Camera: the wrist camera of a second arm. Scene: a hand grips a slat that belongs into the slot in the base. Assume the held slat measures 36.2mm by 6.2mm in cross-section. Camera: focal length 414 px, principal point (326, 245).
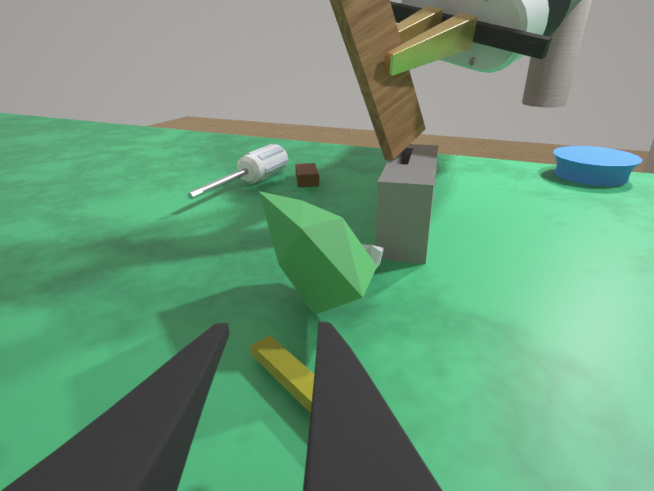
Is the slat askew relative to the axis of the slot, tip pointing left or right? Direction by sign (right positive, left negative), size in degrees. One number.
20
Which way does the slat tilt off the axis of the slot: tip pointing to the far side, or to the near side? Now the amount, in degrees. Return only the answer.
Far side, 9 degrees
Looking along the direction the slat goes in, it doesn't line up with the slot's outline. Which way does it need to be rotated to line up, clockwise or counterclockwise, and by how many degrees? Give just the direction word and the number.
counterclockwise 27
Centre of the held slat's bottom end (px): (406, 144)
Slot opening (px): (405, 155)
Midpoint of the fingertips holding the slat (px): (375, 61)
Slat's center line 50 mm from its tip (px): (378, 56)
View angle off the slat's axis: 69 degrees
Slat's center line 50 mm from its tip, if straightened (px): (412, 48)
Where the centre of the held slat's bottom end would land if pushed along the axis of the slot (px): (405, 154)
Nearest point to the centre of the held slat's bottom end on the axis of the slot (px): (405, 145)
